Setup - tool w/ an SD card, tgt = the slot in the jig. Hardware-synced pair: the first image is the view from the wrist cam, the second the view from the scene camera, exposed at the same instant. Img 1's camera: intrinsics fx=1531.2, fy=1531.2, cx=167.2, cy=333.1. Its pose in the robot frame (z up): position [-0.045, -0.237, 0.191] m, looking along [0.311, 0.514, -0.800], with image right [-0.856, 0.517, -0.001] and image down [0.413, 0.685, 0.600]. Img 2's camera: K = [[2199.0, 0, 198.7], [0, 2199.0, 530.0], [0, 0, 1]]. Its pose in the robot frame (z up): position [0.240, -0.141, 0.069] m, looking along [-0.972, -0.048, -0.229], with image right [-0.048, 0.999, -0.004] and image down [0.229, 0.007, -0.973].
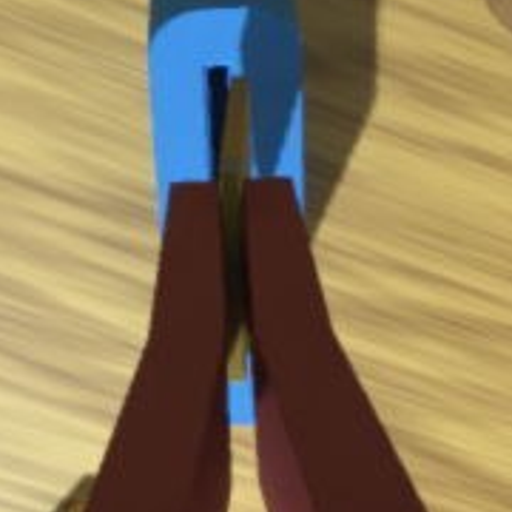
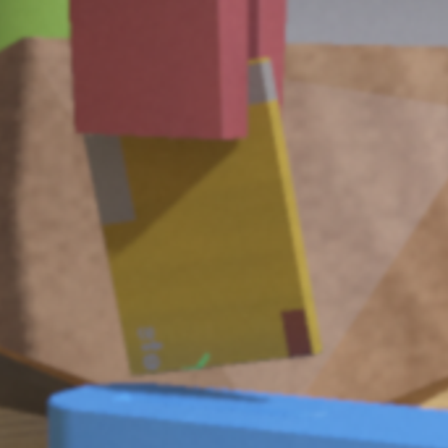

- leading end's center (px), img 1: (243, 169)
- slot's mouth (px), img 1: (221, 157)
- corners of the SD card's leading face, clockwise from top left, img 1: (231, 74), (249, 74), (254, 259), (237, 260)
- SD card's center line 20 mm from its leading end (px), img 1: (237, 235)
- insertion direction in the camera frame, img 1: [0.00, -0.60, 0.80]
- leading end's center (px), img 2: (224, 364)
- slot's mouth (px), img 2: (217, 405)
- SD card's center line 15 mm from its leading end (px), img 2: (199, 231)
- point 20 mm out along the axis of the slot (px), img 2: (217, 224)
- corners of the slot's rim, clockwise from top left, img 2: (118, 398), (130, 395), (320, 413), (309, 417)
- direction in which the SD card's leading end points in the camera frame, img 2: [0.19, 0.96, 0.19]
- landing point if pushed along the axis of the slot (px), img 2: (224, 402)
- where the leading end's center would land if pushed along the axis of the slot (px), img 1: (241, 152)
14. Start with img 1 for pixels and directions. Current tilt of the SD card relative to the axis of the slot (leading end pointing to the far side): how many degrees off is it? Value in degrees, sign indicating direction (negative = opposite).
10
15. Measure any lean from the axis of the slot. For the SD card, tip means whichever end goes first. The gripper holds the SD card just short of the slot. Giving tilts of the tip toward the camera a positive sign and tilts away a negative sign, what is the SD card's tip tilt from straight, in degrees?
-10°
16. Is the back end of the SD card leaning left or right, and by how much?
Left, 4°
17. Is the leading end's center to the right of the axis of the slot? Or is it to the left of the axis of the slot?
right
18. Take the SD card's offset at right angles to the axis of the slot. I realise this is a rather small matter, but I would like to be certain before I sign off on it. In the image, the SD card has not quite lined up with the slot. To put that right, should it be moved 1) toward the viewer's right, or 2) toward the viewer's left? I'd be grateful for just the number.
2
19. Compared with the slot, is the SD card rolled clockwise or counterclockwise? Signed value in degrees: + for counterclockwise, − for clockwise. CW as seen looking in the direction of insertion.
0
